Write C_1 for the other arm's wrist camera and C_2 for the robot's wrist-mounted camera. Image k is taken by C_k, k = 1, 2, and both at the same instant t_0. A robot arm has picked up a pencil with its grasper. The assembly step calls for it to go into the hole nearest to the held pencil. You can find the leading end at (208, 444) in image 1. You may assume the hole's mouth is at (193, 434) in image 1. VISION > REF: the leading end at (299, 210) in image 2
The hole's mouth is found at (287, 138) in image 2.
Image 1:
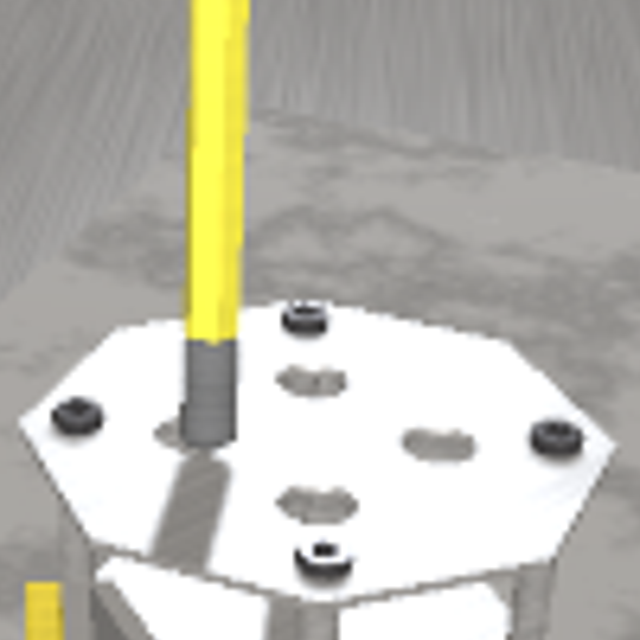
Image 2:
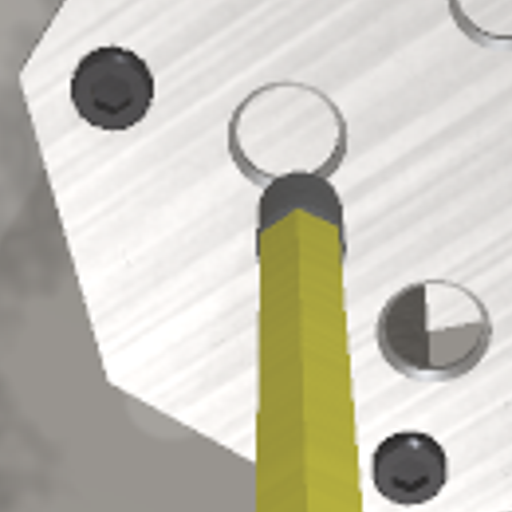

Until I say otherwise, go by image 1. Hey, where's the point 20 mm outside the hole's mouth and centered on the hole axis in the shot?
(198, 295)

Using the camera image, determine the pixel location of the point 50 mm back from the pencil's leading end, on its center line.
(217, 40)

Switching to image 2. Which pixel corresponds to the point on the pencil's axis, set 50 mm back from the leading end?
(305, 378)

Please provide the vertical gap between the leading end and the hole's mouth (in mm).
2 mm

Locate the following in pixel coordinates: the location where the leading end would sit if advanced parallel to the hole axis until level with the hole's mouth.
(300, 201)

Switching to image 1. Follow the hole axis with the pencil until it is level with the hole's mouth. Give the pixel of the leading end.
(207, 457)

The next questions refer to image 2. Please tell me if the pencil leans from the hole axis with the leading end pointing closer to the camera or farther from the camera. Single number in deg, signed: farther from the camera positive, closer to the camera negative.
11.8

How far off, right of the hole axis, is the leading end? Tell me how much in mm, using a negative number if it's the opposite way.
1

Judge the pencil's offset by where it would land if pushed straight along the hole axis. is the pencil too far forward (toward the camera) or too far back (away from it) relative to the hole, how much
too far back, 6 mm

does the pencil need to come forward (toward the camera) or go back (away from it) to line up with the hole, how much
forward, 6 mm

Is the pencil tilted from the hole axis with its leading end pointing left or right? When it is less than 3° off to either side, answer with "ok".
ok
